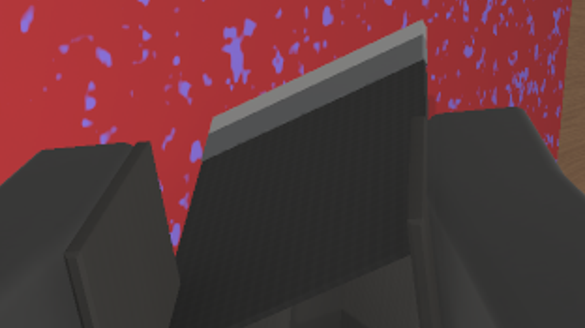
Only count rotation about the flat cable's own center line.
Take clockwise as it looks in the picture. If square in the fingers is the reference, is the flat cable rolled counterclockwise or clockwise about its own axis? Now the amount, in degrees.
Counterclockwise, 22°
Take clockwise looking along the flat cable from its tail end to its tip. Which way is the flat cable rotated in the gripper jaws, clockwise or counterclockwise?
Counterclockwise
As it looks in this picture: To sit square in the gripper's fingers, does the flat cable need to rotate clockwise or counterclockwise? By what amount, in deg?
Clockwise, 22°
